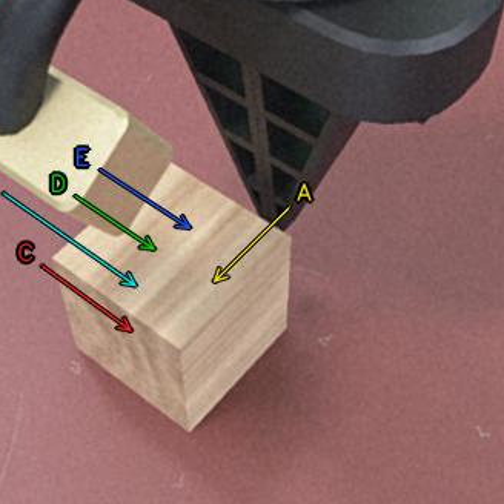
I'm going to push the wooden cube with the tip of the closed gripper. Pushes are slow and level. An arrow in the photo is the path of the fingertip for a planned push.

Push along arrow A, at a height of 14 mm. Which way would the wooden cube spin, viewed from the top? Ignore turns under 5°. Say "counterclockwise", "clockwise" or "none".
none
